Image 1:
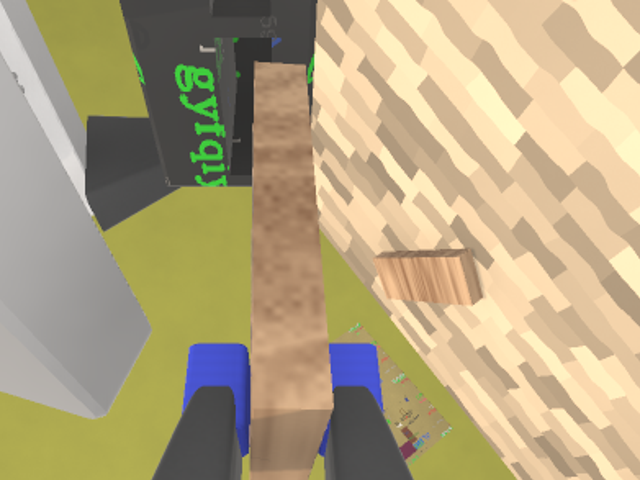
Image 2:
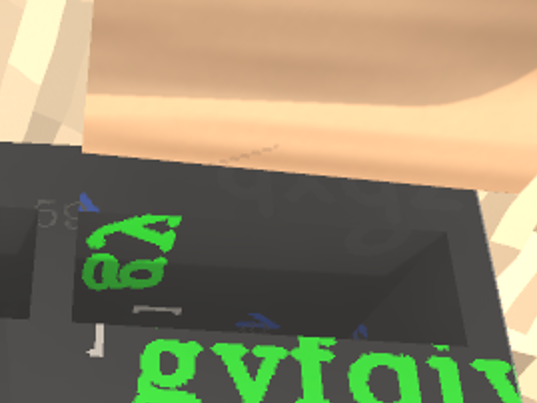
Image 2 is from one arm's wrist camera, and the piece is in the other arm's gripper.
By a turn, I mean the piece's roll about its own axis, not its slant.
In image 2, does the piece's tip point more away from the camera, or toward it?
away

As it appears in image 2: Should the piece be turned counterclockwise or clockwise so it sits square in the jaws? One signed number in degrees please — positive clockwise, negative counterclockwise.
-4
